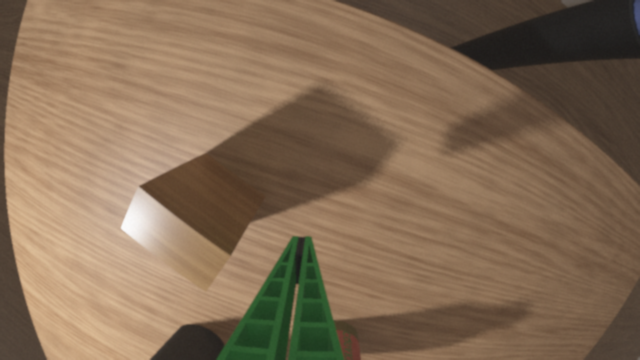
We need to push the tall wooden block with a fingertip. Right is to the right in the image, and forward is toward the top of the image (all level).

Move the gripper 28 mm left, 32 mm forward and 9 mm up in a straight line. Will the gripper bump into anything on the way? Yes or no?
No
